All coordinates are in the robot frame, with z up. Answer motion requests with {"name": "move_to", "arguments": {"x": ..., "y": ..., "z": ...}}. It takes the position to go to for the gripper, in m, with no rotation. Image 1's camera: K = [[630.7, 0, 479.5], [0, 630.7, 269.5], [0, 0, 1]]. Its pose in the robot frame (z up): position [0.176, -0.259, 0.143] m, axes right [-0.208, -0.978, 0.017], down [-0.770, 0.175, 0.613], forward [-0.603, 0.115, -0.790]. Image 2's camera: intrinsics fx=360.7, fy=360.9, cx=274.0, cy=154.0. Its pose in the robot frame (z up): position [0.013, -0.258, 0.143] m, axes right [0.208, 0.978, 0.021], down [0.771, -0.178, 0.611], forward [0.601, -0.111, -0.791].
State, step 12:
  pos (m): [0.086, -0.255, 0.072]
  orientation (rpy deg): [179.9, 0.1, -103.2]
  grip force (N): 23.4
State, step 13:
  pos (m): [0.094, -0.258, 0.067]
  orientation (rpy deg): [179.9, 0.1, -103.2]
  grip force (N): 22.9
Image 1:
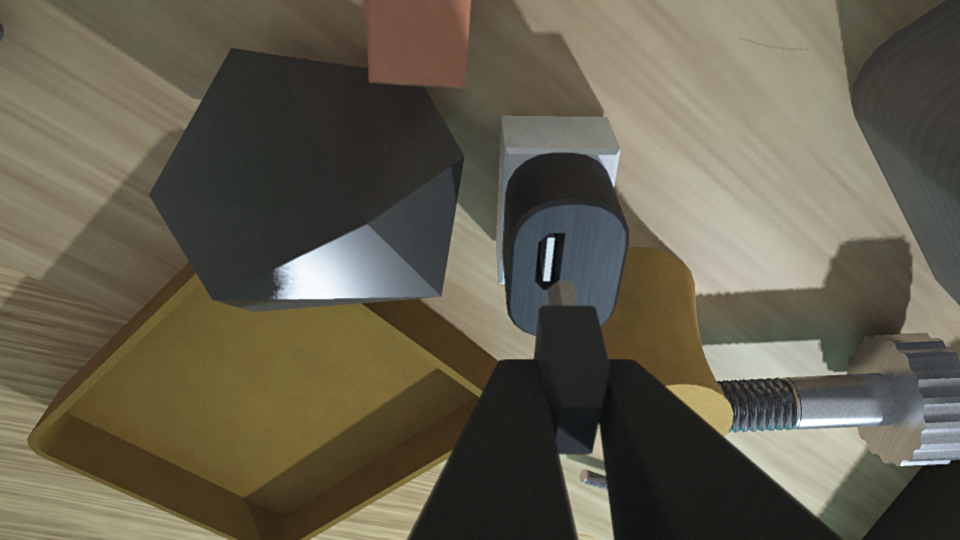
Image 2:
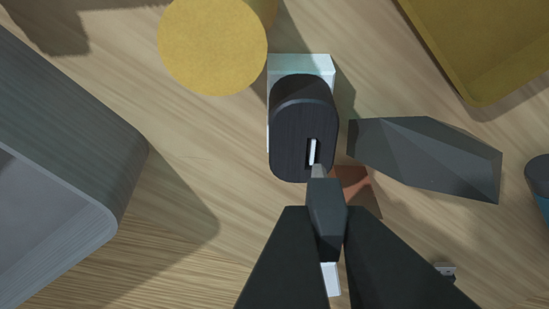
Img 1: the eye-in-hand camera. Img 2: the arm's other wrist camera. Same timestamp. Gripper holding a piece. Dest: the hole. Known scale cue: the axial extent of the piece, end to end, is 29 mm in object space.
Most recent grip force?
22.9 N

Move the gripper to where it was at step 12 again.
{"name": "move_to", "arguments": {"x": 0.086, "y": -0.255, "z": 0.072}}

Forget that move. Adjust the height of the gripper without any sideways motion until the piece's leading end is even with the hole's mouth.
{"name": "move_to", "arguments": {"x": 0.094, "y": -0.258, "z": 0.053}}

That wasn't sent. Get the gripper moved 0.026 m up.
{"name": "move_to", "arguments": {"x": 0.094, "y": -0.258, "z": 0.093}}
